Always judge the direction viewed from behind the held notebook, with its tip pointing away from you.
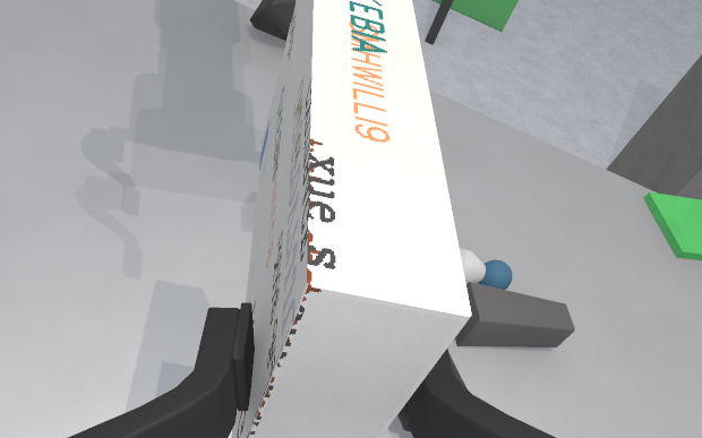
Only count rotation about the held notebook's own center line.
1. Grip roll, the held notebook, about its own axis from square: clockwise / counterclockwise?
Clockwise
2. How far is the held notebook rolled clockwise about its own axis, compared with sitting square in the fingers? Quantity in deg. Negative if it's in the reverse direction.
15
